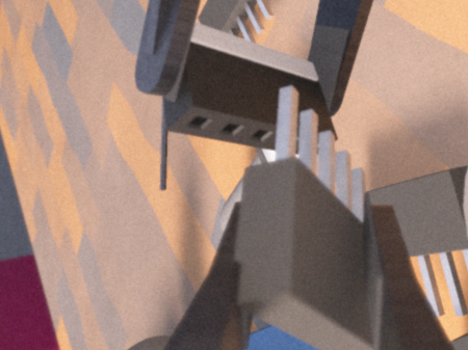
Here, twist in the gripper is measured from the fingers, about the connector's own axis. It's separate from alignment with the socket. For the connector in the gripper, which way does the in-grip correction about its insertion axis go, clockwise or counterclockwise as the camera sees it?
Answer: clockwise

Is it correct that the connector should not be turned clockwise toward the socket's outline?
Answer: Yes

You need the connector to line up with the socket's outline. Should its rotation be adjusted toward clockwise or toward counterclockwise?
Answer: It should be adjusted toward counterclockwise.

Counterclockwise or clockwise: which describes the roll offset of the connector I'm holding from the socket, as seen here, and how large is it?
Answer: Clockwise, 21°.

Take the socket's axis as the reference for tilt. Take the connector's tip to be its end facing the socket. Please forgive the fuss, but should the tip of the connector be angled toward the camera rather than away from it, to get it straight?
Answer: Yes

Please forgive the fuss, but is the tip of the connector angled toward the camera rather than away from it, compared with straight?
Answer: No

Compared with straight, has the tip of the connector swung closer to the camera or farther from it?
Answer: farther

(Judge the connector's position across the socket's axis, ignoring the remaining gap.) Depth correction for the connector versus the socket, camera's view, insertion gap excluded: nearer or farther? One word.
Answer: farther

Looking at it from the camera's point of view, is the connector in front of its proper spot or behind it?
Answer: front

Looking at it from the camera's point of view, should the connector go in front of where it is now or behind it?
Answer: behind

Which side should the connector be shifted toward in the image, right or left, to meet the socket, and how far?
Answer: Left, 13.2 mm

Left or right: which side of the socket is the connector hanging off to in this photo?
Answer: right

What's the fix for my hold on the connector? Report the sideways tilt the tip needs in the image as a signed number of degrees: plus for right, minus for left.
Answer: -16°

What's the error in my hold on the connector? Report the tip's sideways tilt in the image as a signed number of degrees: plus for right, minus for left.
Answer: 16°
